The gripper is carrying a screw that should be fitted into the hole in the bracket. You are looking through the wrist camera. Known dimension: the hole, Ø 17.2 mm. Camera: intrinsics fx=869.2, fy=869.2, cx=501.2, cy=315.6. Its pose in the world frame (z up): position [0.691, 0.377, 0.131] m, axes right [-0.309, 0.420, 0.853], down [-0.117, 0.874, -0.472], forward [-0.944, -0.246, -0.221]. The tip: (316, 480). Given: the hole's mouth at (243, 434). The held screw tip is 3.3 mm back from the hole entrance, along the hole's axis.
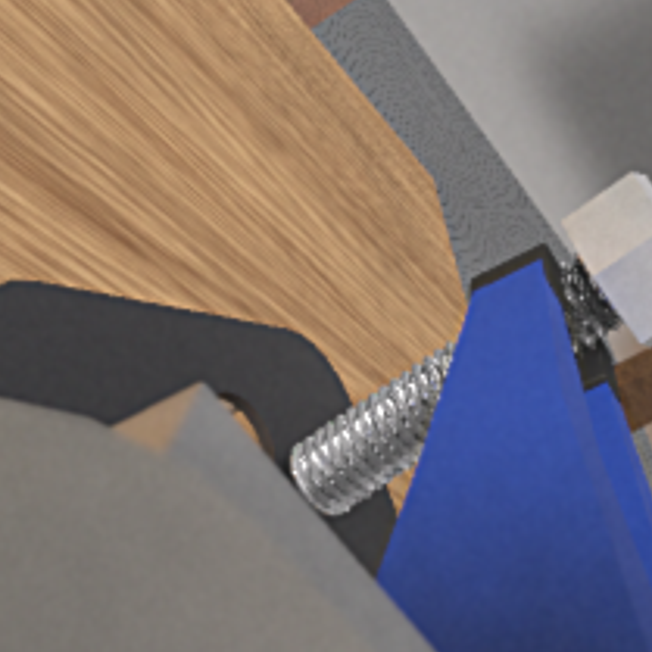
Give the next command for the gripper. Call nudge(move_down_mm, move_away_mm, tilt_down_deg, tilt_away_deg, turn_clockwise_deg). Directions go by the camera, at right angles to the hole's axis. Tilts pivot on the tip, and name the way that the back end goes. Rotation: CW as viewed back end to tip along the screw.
nudge(-14.0, -9.5, 5, -1, 0)
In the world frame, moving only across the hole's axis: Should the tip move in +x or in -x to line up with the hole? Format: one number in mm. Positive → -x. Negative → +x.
-12.5
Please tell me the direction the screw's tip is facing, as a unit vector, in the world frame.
[0.00, 0.09, -1.00]
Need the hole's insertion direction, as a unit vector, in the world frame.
[0.00, 0.00, -1.00]
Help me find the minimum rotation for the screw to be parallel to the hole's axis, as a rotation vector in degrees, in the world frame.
[-5, 0, 0]
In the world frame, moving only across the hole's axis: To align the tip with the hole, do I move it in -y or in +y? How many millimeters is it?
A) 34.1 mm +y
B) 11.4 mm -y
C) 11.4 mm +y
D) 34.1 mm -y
B
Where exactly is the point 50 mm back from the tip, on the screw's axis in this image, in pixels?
(531, 336)
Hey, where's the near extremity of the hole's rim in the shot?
(218, 445)
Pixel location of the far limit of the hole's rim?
(265, 424)
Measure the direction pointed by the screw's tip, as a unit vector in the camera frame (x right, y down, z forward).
[-0.81, 0.55, 0.20]
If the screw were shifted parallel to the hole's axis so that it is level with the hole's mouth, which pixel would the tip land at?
(302, 488)
